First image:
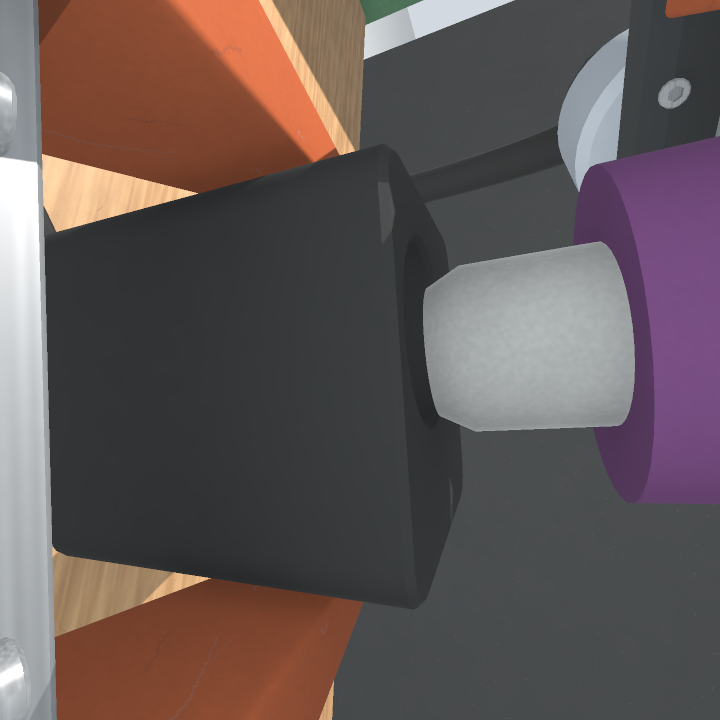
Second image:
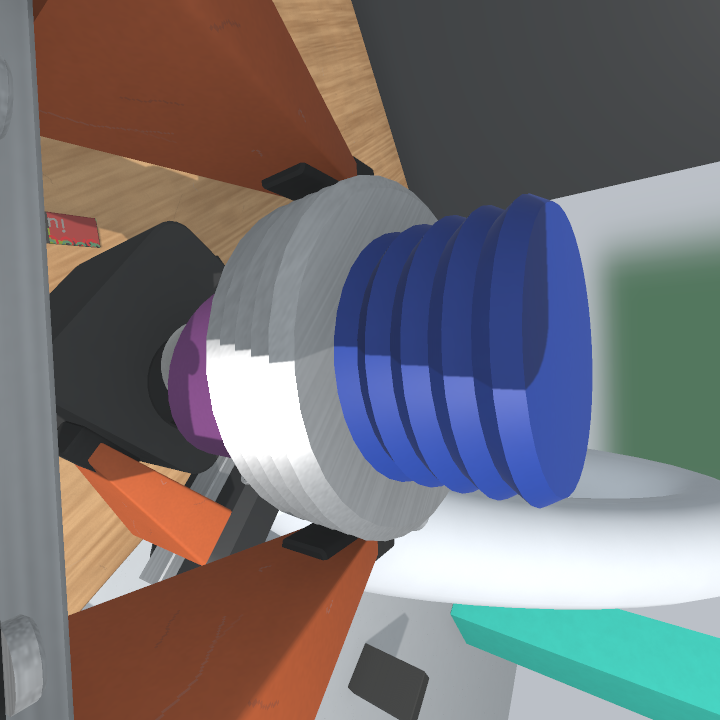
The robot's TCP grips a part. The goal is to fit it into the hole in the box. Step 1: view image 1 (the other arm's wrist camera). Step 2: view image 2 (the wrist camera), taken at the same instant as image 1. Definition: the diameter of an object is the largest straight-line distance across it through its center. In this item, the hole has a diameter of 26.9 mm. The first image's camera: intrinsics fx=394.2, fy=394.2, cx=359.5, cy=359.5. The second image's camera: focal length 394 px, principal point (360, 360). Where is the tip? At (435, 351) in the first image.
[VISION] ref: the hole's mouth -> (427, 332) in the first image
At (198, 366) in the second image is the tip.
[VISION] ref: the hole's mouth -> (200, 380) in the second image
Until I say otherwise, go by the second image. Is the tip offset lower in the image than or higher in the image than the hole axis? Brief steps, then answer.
Tip at (198, 366), hole at (200, 380)
Gap along the axis ≈ 0.6 mm
Pushed straight in, it lands at (197, 366)
Its miss has a component of 14.6 px toward the top of the picture
Scale that way ≈ 3.59 px/mm
Offset = 14.6 / 3.59 = 4.1 mm
So: Higher
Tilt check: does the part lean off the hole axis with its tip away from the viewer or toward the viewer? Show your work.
If it were straight, the part would be seen about 31° from end-on
It's seen about 29° from end-on
Its tail end leans 31 - 29 = 2° toward the viewer, so its tip points away from the viewer
So: Away
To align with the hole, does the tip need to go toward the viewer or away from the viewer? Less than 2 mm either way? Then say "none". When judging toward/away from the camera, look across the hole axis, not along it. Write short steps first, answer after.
The second image: tip at (198, 366), hole at (200, 380)
The first image: tip at (435, 351), hole at (427, 332)
Let g be the gap along the axis, d the offset away from the second image's camera, and s the offset downward in the second image
s ≈ -4.1 mm
In the second image it looks -0.3 mm out along the axis: 0.51 g + 0.86 d + 0.03 s = -0.3
In the first image it looks 1.0 mm out along the axis: 0.98 g - 0.15 d - 0.1 s = 1.0
Solving: g = 0.5 mm, d = -0.5 mm
So: none
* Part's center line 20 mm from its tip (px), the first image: (580, 336)
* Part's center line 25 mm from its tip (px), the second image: (253, 363)
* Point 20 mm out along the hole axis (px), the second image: (244, 379)
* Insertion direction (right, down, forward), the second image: [-0.80, 0.04, 0.60]
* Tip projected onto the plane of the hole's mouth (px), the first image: (432, 352)
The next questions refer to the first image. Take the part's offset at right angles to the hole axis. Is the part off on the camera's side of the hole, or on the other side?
the other side
